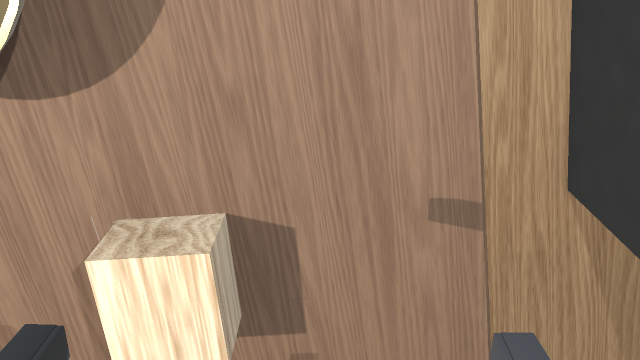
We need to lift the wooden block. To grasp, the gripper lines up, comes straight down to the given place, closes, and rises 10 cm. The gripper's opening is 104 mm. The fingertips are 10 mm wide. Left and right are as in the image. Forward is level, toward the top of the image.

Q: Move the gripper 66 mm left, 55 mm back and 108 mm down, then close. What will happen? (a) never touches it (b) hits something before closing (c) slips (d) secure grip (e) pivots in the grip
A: d

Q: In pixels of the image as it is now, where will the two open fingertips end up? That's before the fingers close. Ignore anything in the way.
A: (49, 284) and (270, 288)

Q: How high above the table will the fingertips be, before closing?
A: 18 mm
